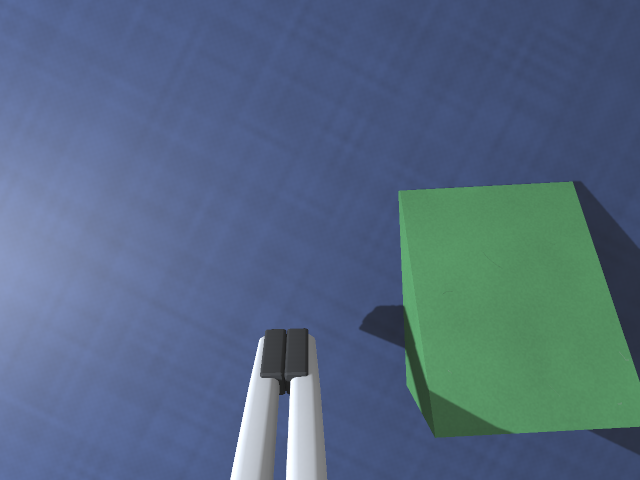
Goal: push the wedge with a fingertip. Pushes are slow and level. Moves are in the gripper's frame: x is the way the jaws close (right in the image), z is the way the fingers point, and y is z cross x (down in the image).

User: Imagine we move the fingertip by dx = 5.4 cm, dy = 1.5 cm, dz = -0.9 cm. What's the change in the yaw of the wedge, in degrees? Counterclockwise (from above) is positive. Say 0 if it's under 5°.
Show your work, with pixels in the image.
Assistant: The push goes from [287, 338] to [469, 390].
In the image, it goes mostly right.
The center of mass is at [502, 320]. Projected to the push's height, it's at [519, 329].
The push's line passes below the center of mass.
Pushing right, below the center of mass, turns it counterclockwise.
Answer: 22
